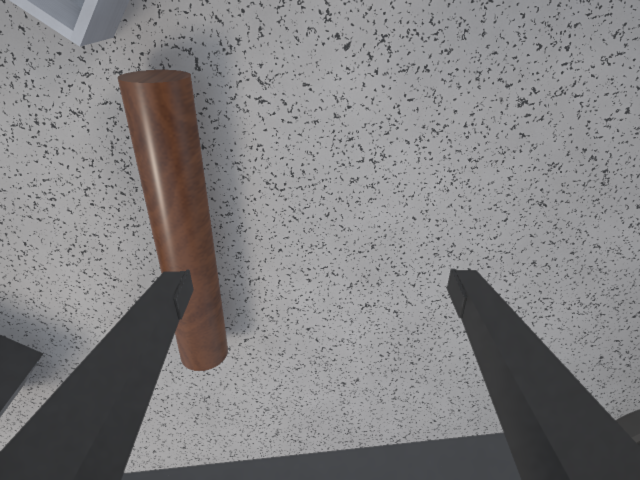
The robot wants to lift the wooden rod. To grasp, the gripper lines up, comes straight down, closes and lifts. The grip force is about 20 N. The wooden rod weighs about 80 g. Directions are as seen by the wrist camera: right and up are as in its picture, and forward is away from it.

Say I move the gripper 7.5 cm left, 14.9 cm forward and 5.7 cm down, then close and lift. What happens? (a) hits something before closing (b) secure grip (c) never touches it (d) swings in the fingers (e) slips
b

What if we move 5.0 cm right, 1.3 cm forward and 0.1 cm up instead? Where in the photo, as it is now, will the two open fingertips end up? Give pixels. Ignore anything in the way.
(341, 274) and (575, 273)
